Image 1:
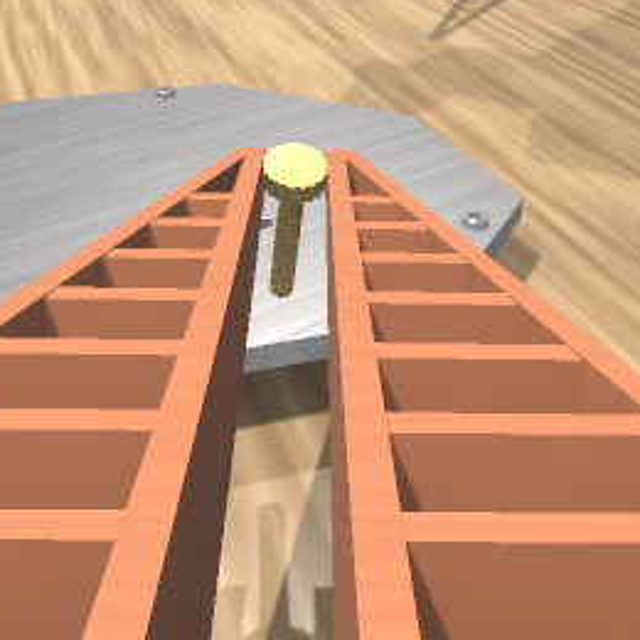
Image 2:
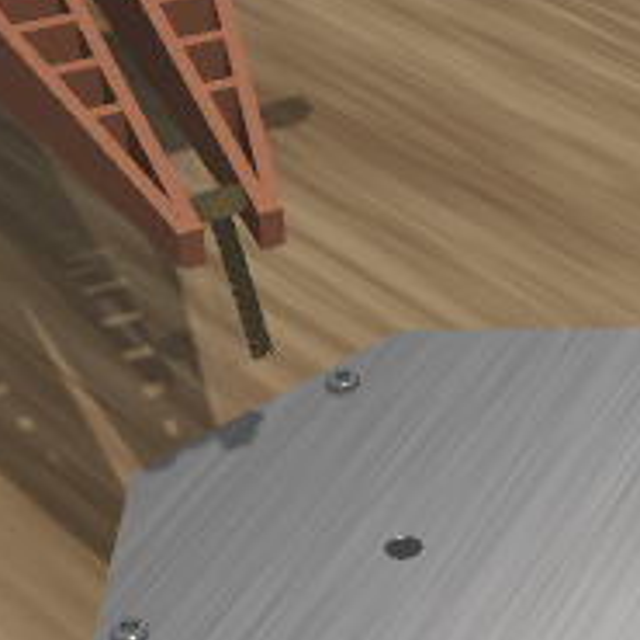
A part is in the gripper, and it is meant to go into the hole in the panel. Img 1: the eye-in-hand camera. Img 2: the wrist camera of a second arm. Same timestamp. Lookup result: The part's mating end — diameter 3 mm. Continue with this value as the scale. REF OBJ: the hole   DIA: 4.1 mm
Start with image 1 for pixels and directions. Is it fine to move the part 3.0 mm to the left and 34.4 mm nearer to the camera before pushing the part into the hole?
Not yet. That move goes the wrong way. Tilt the part's rear end 4 degrees to the left and 21 degrees further from the camera, pivoting on its leading end. Move the part 3.0 mm to the left and 34.4 mm further from the camera. Then guide it straight in.
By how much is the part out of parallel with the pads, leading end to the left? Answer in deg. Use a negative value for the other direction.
5
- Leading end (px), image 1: (280, 288)
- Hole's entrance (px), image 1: (258, 222)
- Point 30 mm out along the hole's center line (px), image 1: (259, 29)
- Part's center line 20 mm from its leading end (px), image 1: (295, 167)
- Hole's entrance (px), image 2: (403, 547)
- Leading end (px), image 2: (263, 355)
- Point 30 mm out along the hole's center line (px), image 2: (386, 323)
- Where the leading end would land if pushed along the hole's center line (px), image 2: (268, 403)
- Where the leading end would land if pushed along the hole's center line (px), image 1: (280, 339)
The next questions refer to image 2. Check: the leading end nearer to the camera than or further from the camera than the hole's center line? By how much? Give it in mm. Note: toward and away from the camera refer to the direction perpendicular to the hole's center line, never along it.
Further, 31.4 mm
